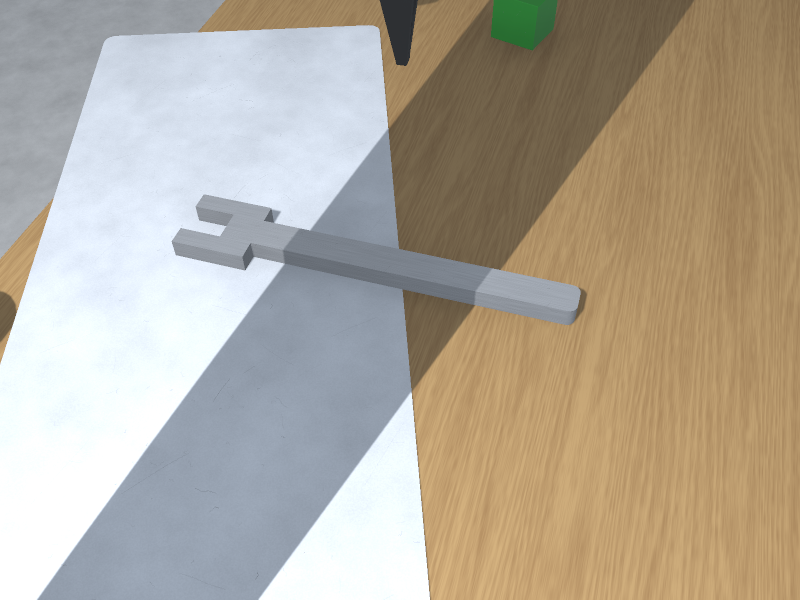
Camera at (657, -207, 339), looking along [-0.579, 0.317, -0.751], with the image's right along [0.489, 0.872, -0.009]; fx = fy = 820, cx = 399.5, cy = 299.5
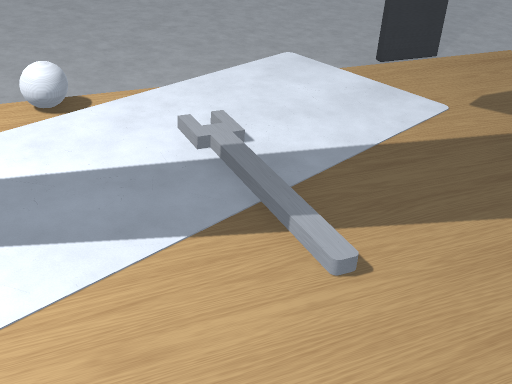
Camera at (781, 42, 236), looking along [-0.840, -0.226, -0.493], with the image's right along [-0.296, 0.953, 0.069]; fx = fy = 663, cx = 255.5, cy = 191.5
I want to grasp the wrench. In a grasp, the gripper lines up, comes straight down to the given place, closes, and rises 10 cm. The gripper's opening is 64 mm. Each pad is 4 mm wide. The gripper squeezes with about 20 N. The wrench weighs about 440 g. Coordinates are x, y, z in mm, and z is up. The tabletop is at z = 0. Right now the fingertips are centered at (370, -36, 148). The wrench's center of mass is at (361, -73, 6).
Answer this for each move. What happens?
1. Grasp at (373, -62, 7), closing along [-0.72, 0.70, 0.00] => It's held firmly, and lifts cleanly.
